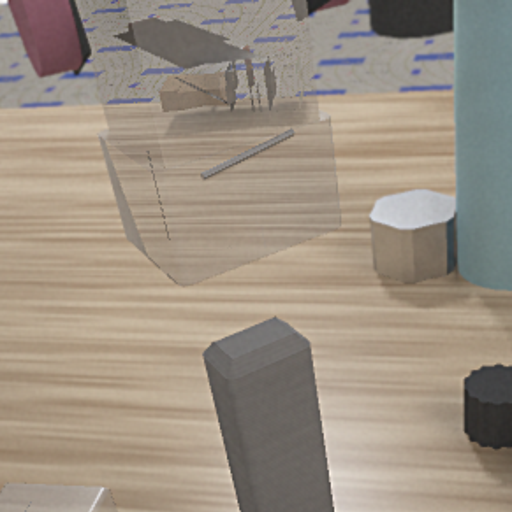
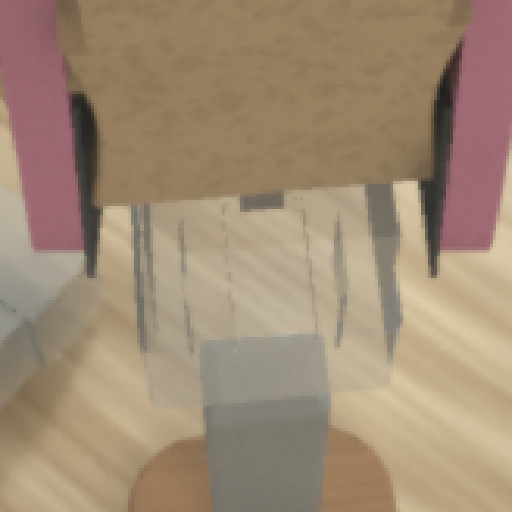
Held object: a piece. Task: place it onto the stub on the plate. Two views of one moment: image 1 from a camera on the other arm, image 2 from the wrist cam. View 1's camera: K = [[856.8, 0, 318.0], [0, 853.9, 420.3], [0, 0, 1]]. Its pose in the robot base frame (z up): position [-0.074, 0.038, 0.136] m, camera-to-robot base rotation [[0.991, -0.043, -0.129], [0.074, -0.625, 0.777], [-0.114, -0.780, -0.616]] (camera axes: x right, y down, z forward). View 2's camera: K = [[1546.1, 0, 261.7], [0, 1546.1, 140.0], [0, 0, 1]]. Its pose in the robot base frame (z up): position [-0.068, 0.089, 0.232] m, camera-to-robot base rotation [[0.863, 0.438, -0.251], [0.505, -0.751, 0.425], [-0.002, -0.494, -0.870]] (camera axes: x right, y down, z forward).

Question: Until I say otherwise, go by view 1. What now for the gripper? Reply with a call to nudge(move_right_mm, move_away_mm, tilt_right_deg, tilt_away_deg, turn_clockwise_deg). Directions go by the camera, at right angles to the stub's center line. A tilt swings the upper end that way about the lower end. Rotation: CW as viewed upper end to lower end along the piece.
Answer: nudge(0.2, -0.2, 0, 0, 0)
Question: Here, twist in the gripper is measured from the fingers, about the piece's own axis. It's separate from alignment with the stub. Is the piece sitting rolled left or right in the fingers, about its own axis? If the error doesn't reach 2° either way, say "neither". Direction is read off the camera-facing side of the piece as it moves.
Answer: Right
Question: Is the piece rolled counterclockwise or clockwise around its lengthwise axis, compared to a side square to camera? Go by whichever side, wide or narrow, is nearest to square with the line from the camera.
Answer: Counterclockwise
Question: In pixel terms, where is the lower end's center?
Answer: (232, 232)
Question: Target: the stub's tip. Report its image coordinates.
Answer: (254, 337)
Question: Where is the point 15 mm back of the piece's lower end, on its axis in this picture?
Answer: (211, 122)
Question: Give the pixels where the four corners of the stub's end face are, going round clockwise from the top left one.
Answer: (211, 341), (275, 315), (296, 333), (231, 360)
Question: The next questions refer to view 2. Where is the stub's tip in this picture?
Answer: (264, 371)
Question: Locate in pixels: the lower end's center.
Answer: (262, 308)
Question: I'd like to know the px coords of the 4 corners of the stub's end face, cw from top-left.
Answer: (213, 348), (309, 339), (315, 394), (218, 403)
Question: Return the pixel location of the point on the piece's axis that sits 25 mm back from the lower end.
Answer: (262, 194)
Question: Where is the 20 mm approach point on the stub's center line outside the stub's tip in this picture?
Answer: (264, 298)
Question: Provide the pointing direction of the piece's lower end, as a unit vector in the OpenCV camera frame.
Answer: [0.00, 0.50, 0.87]
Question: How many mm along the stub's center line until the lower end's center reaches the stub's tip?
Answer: 16.9 mm
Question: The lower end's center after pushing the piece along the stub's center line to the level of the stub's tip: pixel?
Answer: (262, 369)
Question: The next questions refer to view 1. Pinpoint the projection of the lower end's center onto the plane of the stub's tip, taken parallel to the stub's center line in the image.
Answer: (252, 337)
